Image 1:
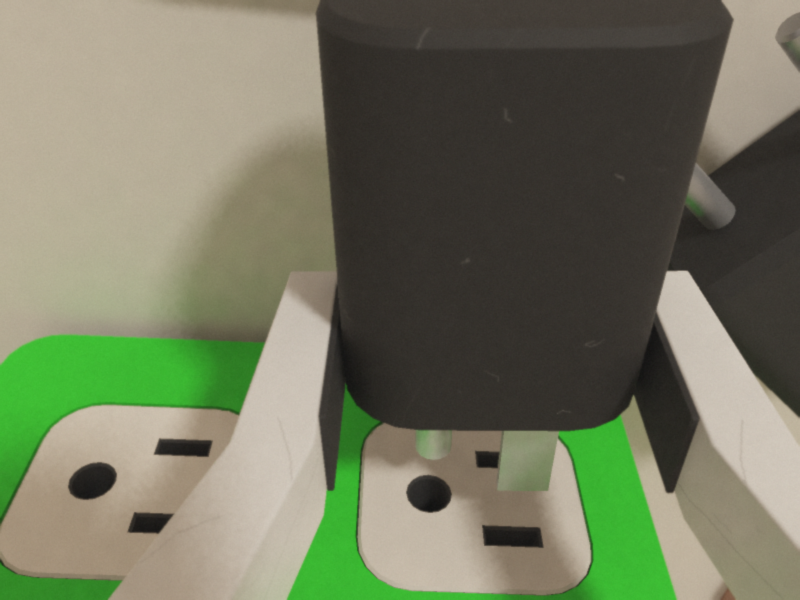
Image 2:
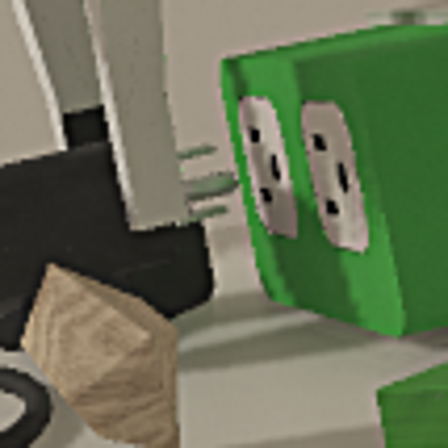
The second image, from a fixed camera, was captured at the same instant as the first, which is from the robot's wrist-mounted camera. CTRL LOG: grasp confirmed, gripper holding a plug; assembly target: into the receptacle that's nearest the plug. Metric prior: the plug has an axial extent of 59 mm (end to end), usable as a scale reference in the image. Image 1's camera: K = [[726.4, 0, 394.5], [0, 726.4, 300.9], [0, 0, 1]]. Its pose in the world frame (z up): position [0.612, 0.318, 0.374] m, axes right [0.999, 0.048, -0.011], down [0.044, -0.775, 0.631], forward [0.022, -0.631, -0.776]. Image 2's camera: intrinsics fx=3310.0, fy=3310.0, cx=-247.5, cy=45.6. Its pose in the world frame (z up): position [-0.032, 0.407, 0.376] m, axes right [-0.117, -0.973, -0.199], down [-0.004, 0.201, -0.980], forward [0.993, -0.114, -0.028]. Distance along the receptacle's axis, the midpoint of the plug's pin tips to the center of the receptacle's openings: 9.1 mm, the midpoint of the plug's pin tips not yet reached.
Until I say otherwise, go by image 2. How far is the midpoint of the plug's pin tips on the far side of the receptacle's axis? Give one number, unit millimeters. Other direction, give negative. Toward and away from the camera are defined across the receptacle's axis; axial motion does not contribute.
0.0

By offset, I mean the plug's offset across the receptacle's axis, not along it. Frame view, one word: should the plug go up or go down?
up

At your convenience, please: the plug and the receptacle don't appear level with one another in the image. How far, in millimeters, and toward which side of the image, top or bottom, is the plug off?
Toward the bottom, 0.8 mm

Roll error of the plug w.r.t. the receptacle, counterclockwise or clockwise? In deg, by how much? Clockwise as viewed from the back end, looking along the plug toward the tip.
1 degree clockwise

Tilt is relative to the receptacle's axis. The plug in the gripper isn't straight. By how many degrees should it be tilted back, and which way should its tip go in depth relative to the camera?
4°, tip toward the camera

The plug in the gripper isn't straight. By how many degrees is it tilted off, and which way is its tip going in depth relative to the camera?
4°, tip away from the camera

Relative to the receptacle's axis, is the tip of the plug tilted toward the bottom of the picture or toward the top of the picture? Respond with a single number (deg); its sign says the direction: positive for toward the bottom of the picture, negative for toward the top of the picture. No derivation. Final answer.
-1
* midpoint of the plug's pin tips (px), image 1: x=477, y=448
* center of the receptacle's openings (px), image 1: x=470, y=495
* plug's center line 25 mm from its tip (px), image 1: x=489, y=300
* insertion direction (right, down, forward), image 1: [-0.05, 0.77, 0.63]
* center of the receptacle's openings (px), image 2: x=267, y=166
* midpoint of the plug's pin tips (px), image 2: x=225, y=179
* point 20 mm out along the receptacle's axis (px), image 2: x=173, y=186
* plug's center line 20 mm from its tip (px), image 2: x=132, y=201
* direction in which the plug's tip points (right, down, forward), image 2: [0.96, -0.22, 0.18]
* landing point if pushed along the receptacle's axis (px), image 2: x=268, y=170
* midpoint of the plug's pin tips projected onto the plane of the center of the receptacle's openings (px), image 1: x=469, y=490
